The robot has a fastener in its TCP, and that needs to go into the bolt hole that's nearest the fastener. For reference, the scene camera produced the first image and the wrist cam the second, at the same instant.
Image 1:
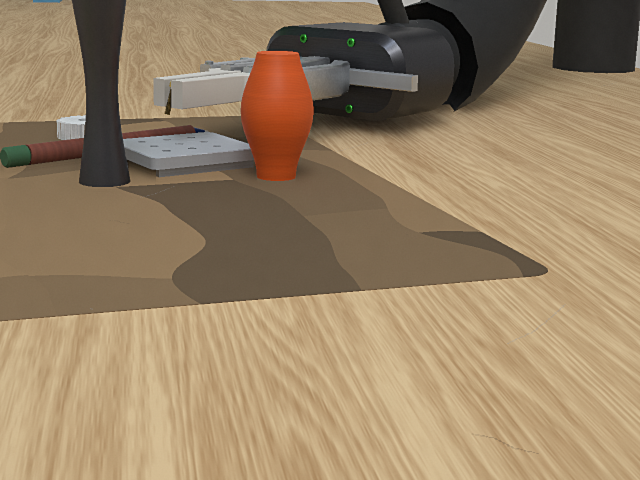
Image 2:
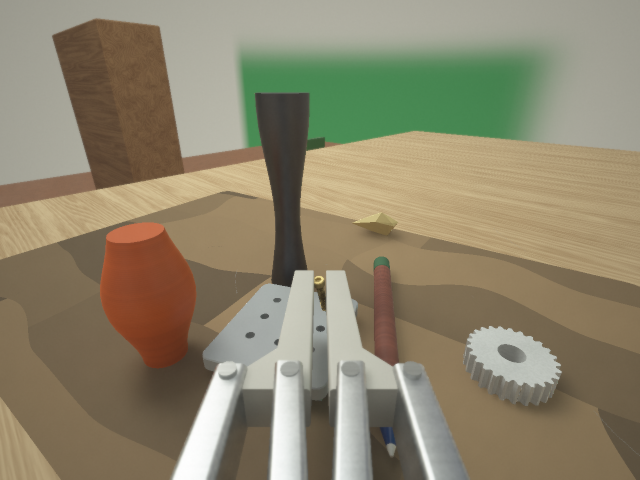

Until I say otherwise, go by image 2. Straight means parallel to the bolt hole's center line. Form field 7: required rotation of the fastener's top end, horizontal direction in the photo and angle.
Right, 10°
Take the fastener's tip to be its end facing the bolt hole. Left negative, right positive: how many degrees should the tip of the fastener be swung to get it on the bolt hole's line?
-10°
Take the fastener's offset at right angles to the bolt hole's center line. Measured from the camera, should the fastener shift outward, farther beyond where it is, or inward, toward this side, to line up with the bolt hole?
Outward
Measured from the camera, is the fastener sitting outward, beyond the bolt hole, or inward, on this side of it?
Inward
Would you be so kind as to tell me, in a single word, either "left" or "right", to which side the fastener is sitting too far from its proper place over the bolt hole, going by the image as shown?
right
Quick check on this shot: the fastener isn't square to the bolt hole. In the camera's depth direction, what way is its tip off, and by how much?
Away from the camera, 11°
